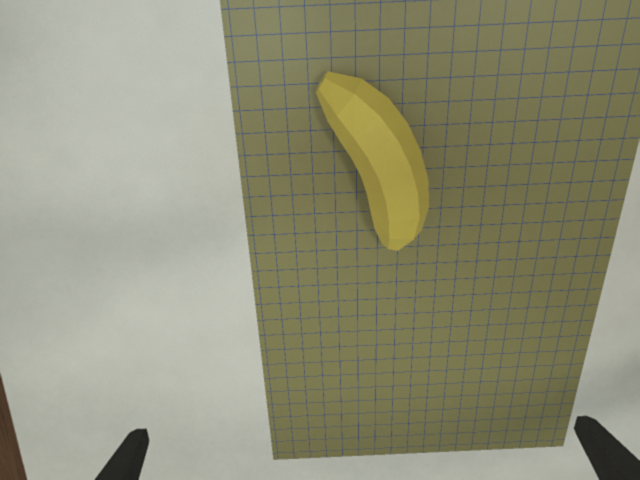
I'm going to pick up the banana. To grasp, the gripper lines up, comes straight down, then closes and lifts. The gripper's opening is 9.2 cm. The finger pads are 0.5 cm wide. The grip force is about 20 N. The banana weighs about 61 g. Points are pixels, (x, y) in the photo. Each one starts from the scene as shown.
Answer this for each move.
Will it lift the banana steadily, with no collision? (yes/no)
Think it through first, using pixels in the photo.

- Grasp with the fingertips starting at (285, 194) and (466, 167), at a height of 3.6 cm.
Way in: clear.
Between the pads: nothing. They close 0.6 cm short of it.
Answer: no

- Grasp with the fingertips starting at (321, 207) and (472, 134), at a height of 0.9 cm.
Way in: clear.
The fingers overlap it by 2.1 cm from their tips.
Width at the pads: 3.4 cm
Once gripped, the pads press on it head-on.
Weight: about 61 g
Center of mass: (383, 165), 0.9 cm horizontally from the middle of where it's gripped
The pads can hold that.
Answer: yes
